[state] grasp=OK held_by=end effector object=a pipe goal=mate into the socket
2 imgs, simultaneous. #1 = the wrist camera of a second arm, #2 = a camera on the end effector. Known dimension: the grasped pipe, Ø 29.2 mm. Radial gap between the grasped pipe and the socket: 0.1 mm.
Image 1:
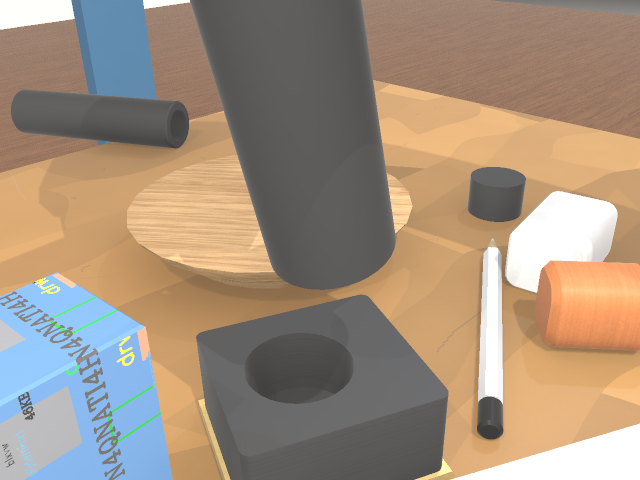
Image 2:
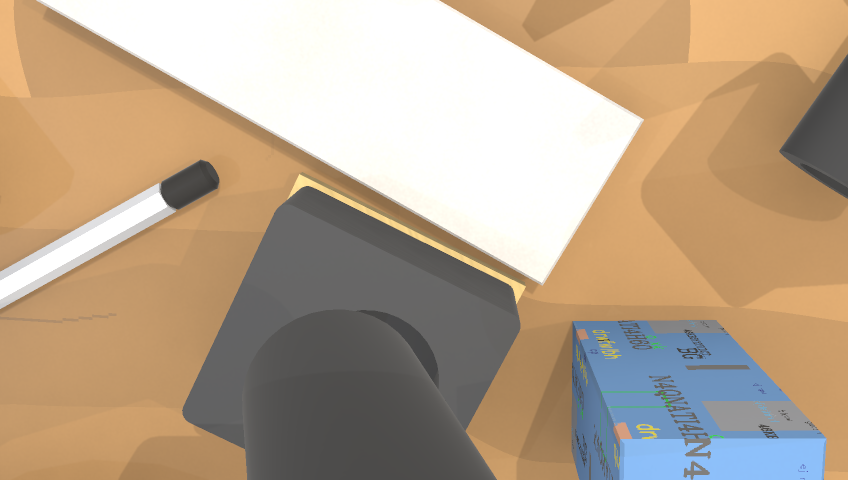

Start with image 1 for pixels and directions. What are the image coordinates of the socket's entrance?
[299, 365]

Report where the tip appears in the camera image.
[332, 245]

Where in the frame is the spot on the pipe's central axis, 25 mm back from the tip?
[311, 152]

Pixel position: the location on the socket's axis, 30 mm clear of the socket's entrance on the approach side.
[294, 268]

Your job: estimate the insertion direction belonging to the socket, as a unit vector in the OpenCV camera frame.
[0.02, 0.88, 0.47]

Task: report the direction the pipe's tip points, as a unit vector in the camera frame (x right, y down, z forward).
[0.18, 0.77, 0.62]

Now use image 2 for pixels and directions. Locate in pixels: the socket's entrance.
[367, 379]

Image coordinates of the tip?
[334, 397]

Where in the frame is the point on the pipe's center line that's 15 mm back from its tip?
[346, 433]

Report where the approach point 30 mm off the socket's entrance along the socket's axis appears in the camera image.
[350, 438]

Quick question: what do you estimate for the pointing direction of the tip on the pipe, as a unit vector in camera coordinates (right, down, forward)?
[-0.21, -0.19, 0.96]

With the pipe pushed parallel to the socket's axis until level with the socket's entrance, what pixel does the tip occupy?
[360, 326]

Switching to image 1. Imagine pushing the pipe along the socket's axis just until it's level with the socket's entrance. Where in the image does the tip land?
[333, 381]

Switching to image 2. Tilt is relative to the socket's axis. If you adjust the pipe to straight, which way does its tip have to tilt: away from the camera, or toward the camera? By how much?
Toward the camera, 5 degrees

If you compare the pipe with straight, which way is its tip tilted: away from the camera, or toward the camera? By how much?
Away from the camera, 5 degrees

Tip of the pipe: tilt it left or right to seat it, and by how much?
Right by 14°

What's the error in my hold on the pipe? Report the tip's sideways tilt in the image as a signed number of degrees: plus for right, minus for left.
-14°

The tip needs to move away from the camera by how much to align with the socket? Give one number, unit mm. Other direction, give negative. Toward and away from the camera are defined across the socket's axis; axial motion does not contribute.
+10.3

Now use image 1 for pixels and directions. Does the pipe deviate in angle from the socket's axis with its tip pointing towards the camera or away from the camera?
away
